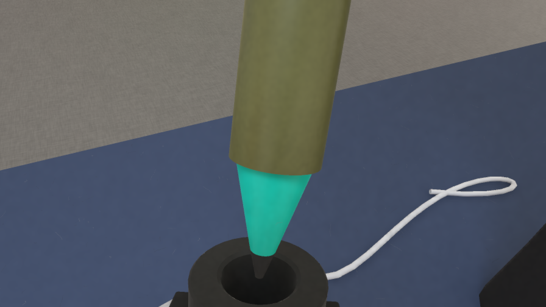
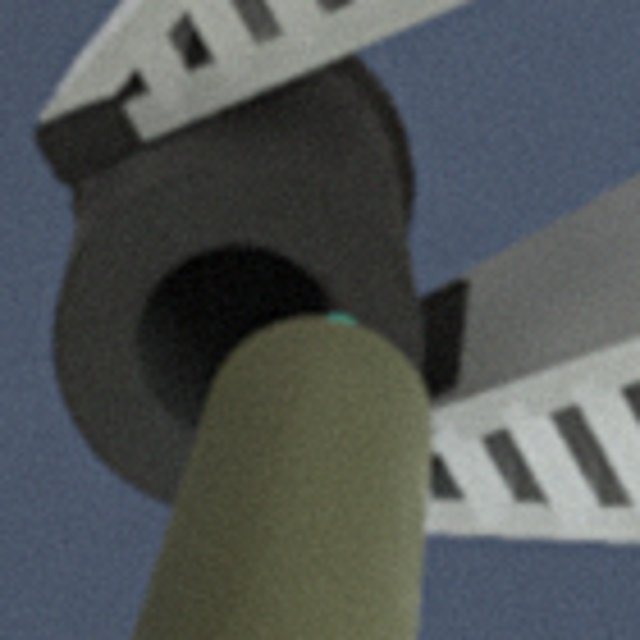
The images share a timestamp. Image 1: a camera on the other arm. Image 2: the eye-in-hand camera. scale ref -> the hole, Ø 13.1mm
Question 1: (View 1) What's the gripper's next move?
Tilt the held part's tail end 3 deg left and 4 deg to the near side, pivoting on its leading end. Shift the held part 7.2 mm to the far side. Then slide it straight in.
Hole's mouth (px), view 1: [259, 273]
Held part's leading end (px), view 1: [259, 276]
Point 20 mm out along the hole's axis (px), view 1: [267, 164]
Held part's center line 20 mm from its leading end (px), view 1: [277, 143]
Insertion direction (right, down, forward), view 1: [-0.08, 0.94, 0.33]
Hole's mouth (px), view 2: [238, 346]
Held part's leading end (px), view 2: [340, 321]
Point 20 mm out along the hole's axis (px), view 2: [234, 470]
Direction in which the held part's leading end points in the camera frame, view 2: [0.09, -0.18, 0.98]
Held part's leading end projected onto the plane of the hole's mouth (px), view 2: [338, 293]
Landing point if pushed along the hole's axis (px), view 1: [257, 304]
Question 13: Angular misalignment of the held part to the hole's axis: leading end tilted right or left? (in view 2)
Right
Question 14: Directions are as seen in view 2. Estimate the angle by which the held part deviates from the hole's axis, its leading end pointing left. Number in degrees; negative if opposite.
-5
